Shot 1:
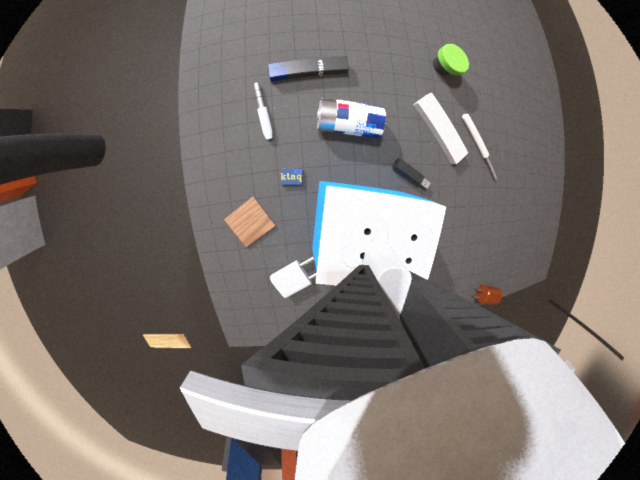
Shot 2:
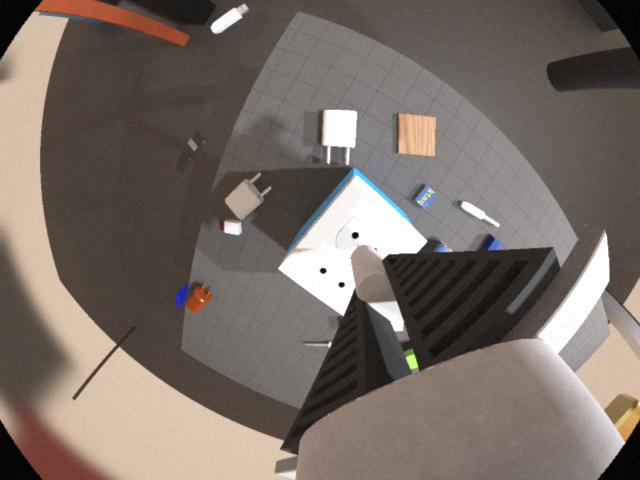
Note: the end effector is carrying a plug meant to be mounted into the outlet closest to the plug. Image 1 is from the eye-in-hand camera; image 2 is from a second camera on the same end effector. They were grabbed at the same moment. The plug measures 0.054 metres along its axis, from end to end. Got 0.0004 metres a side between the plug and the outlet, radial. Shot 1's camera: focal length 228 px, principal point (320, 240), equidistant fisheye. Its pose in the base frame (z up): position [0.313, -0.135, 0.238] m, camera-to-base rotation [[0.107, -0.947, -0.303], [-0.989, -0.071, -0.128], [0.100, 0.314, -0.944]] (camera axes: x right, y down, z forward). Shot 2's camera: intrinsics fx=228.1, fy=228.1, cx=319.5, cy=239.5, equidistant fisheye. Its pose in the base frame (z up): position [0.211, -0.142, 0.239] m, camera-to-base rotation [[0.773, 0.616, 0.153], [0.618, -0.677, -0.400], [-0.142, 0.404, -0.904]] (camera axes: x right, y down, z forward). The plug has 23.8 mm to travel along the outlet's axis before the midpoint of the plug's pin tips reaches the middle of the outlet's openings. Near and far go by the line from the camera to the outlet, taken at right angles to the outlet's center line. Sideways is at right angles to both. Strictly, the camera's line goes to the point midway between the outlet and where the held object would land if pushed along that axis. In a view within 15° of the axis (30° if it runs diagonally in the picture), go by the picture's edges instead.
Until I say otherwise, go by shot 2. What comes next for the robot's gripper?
It's lined up and straight, so push it straight in.

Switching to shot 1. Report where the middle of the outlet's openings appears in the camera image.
(365, 243)

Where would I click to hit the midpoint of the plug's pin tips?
(370, 255)

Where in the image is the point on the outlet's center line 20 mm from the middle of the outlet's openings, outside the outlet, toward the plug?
(369, 253)

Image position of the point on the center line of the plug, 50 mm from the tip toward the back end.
(387, 296)

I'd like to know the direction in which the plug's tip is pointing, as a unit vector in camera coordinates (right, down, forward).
[0.05, -0.30, 0.95]

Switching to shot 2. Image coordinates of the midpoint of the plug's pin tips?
(370, 254)

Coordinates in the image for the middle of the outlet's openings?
(364, 243)

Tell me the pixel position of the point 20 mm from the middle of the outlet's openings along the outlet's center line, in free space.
(369, 252)

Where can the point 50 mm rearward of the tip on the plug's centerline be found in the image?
(387, 295)

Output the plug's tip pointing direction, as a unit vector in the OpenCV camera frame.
[0.05, -0.30, 0.95]

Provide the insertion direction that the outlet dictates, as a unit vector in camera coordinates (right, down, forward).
[0.05, -0.30, 0.95]

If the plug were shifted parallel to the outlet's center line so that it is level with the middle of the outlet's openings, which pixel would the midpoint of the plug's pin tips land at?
(365, 243)

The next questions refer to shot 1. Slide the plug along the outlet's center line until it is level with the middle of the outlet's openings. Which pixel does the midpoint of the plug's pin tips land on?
(365, 243)
